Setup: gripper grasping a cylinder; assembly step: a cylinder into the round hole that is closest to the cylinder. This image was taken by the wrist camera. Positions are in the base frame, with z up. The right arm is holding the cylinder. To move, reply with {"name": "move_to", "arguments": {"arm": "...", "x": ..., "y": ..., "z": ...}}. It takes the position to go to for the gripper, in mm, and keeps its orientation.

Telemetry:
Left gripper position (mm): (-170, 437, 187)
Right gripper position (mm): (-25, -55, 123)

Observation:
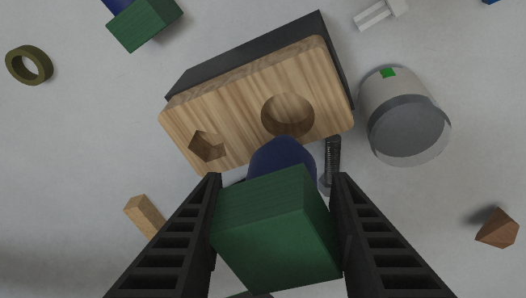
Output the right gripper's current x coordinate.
-25 mm

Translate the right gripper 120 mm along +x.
{"name": "move_to", "arguments": {"arm": "right", "x": 95, "y": -55, "z": 123}}
